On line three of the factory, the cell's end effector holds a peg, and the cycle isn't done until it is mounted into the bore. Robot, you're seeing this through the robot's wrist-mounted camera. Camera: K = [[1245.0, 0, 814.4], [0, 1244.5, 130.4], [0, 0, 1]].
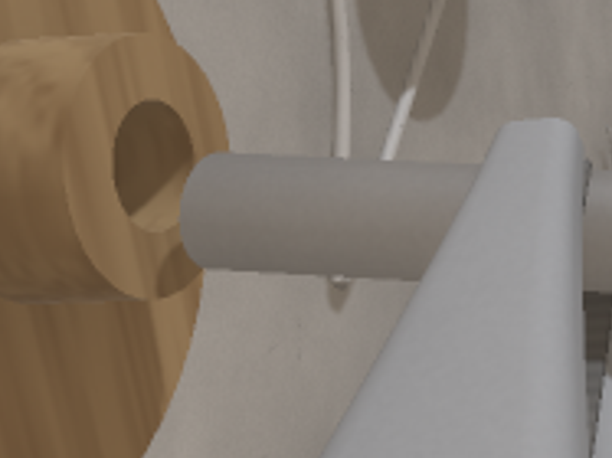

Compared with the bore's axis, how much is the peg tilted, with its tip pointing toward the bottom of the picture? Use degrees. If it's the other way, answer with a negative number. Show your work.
Tip at (216, 210)
30 mm back along its center line: (489, 224)
If it were straight, that would be at (492, 198)
The difference has a component of 25.9 px toward the bottom of the picture
At about 9.76 px/mm, that's 25.9 / 9.76 = 2.7 mm
Its back end leans asin(2.7 / 30) = 5° that way, so its tip points toward the top of the picture
=> -5
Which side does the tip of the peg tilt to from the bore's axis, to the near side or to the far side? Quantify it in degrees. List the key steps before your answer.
Tip at (216, 210)
30 mm back along its center line: (489, 224)
If it were straight, that would be at (492, 198)
The difference has a component of 3.1 px to the near side
At about 3.48 px/mm, that's 3.1 / 3.48 = 0.9 mm
Its back end leans asin(0.9 / 30) = 2° that way, so its tip points to the far side
=> 2 degrees to the far side
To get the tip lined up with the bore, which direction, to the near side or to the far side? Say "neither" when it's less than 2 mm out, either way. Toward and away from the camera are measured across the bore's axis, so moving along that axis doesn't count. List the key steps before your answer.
Tip at (216, 210), bore at (156, 165)
Gap along the axis ≈ 4.0 mm
Pushed straight in, it lands at (180, 212)
Its miss has a component of 22.6 px to the far side
Scale that way ≈ 5.89 px/mm
Offset = 22.6 / 5.89 = 3.8 mm
=> near side
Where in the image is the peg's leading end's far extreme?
(249, 208)
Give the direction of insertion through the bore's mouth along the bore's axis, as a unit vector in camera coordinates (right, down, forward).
[-0.99, 0.05, 0.09]
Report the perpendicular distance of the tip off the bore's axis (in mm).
6.3
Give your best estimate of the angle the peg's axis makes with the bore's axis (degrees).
5
